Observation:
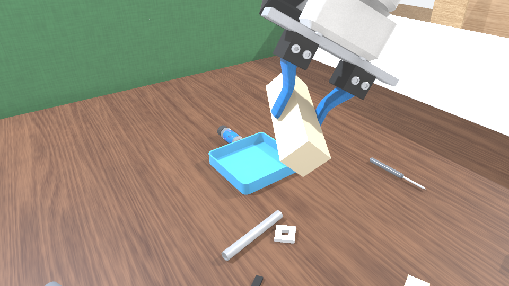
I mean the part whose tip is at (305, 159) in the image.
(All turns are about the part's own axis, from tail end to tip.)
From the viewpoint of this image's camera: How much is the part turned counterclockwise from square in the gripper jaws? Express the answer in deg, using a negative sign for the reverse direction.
-16

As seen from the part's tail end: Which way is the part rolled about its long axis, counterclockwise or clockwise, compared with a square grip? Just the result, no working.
counterclockwise
